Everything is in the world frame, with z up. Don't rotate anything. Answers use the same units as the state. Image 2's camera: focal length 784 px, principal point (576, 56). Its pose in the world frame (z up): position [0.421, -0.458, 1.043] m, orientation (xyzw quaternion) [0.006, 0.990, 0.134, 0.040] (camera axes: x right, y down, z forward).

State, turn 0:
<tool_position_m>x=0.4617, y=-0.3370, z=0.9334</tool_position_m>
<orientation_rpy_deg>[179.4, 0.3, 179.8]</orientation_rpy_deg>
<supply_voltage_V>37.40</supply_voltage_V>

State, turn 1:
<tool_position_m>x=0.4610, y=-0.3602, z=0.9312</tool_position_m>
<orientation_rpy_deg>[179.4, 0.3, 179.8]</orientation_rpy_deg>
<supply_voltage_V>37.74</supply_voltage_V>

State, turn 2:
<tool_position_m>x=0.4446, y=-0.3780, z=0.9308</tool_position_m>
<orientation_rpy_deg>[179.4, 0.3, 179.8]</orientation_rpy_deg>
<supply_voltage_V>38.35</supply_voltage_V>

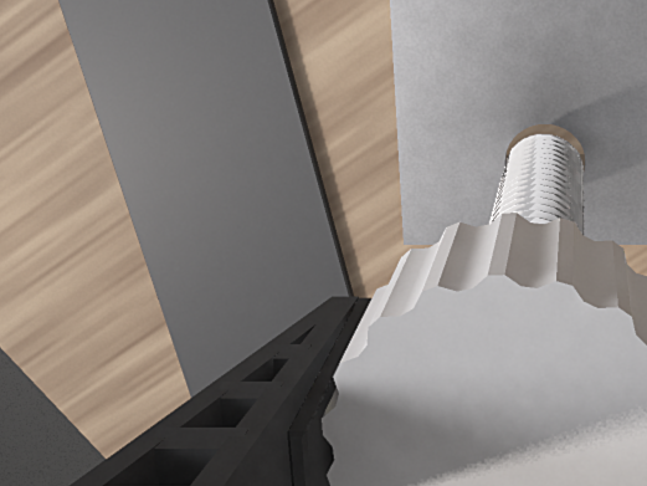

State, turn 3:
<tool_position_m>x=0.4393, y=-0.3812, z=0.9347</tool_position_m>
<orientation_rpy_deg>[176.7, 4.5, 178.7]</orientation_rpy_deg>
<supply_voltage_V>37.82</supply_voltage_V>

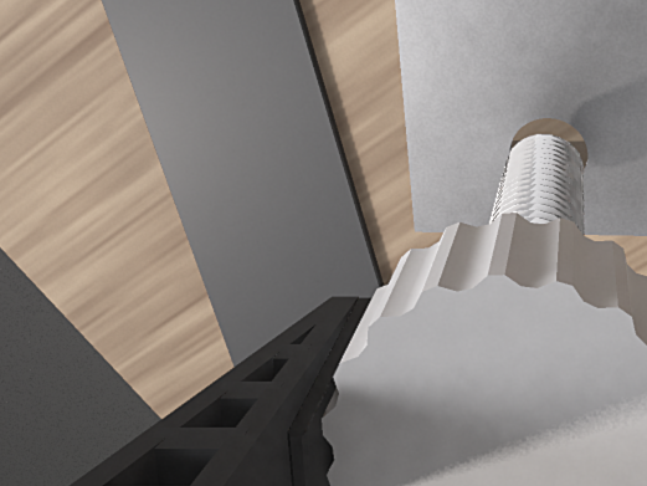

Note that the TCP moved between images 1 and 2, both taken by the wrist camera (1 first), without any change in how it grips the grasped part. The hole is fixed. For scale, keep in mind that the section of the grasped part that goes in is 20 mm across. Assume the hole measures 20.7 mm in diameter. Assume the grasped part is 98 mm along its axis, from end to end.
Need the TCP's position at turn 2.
x=0.4446, y=-0.3780, z=0.9308
